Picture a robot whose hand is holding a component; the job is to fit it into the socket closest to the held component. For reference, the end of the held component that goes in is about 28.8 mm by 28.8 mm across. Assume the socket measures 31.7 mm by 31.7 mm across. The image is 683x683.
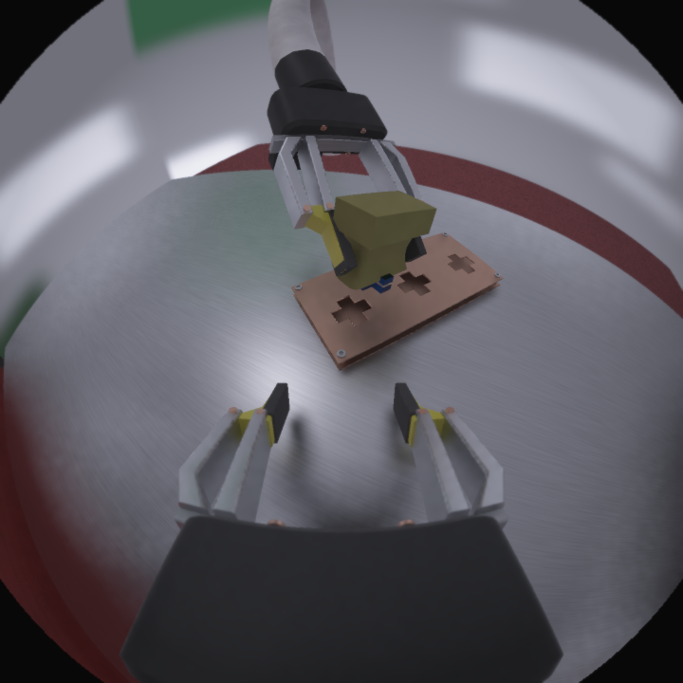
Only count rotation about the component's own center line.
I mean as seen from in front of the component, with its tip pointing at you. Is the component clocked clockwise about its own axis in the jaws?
yes
